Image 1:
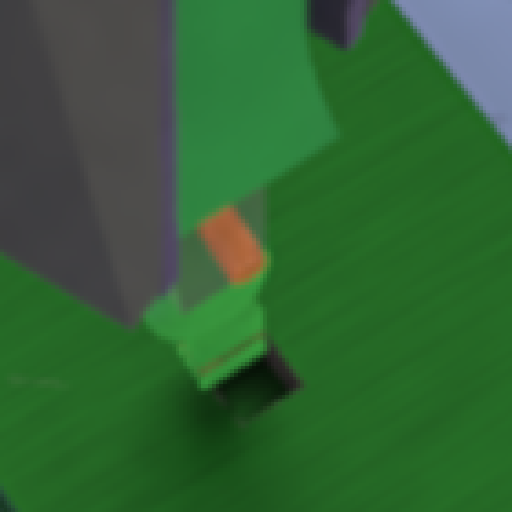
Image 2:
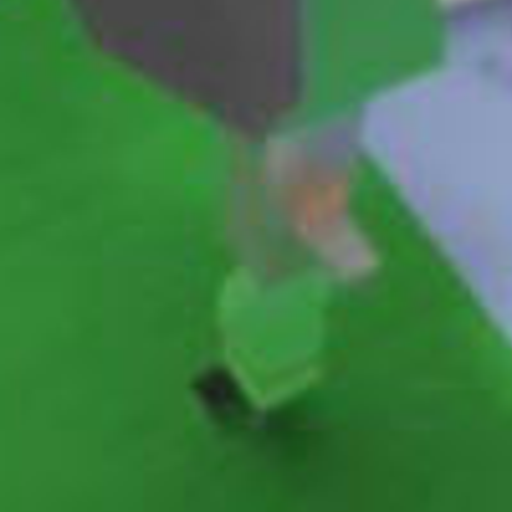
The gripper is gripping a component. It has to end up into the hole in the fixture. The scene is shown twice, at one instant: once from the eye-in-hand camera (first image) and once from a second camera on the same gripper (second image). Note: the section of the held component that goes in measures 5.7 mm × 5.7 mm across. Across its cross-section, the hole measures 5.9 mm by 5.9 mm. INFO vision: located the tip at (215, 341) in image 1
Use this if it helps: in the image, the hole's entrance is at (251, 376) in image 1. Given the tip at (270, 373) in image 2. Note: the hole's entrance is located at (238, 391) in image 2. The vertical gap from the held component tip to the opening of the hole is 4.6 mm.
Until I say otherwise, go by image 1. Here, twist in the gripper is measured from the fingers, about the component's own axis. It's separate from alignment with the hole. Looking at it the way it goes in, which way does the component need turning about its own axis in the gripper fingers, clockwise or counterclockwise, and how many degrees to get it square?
25° counterclockwise

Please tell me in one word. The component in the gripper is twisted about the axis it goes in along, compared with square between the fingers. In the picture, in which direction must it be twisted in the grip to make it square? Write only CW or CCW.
CCW

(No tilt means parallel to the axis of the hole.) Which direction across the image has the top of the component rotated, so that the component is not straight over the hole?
Left

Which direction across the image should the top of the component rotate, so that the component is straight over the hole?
Right

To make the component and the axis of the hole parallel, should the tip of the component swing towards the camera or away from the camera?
towards

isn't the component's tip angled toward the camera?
no

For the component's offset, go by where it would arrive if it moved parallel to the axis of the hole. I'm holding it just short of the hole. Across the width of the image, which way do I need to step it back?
To the right.

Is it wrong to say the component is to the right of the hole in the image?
Yes

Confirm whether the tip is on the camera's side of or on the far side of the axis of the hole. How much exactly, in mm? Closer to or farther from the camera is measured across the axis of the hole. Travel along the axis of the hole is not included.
0 mm
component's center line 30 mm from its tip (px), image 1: (186, 166)
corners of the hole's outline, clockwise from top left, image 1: (199, 367), (261, 330), (303, 385), (241, 423)
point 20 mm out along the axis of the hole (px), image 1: (258, 228)
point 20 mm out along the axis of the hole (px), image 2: (226, 279)
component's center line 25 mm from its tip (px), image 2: (286, 164)
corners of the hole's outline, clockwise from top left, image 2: (189, 383), (248, 346), (287, 400), (227, 437)
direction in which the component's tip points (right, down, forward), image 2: [-0.06, 0.41, 0.91]
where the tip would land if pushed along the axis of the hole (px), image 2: (272, 396)
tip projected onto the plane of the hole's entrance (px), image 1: (215, 372)
